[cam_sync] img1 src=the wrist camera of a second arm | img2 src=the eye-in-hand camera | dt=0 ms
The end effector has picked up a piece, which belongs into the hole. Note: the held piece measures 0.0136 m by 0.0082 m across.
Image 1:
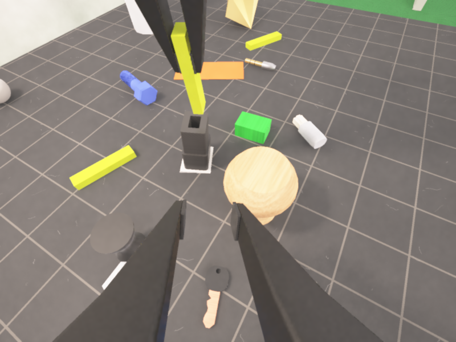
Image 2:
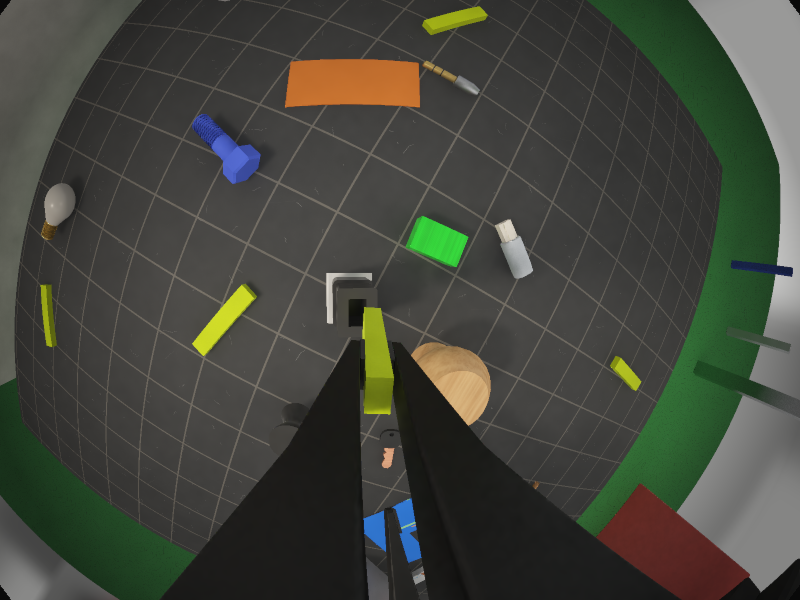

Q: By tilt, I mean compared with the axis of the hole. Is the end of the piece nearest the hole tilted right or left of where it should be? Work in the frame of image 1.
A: right
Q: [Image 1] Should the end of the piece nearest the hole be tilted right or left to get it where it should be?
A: left
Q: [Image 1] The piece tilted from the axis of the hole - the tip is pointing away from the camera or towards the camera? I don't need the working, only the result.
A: Away
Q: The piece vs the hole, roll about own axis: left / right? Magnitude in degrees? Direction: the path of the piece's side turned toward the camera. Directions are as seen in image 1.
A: Left, 3°
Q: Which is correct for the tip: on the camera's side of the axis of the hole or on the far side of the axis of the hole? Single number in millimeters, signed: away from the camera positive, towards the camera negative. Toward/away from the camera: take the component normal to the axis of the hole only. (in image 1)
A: -2
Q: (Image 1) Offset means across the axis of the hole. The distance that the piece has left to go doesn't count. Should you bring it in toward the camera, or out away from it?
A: Out away from it
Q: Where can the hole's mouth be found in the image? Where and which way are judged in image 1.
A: (194, 121)
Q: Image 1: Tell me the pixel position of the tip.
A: (199, 107)
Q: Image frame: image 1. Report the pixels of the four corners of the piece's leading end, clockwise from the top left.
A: (196, 101), (205, 102), (203, 114), (193, 113)
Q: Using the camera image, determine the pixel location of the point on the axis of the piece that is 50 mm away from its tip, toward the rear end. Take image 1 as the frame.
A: (186, 54)
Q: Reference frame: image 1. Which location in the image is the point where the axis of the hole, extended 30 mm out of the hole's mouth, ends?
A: (192, 94)
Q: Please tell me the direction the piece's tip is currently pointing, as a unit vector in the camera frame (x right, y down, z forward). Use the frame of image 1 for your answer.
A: [0.06, 0.45, 0.89]
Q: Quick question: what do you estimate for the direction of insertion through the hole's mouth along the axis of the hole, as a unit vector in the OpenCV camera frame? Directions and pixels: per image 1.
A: [-0.06, 0.56, 0.83]
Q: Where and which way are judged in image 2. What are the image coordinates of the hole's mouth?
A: (357, 312)
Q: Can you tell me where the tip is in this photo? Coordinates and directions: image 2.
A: (371, 320)
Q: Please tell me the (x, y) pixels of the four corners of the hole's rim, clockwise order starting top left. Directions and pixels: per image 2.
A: (348, 299), (366, 299), (366, 326), (348, 326)
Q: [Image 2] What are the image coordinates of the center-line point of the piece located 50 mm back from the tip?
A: (375, 369)
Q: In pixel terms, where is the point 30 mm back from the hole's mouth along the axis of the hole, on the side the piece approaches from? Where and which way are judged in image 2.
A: (363, 325)
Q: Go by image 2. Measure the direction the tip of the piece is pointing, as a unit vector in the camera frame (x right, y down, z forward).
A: [-0.12, -0.28, 0.95]
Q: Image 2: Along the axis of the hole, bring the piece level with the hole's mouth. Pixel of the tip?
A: (367, 313)
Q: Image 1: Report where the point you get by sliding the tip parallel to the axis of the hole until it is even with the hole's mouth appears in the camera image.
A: (200, 122)
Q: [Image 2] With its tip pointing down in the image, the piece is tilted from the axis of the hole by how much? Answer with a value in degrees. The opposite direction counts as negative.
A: -8
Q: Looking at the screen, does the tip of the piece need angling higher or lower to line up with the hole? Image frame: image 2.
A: Lower
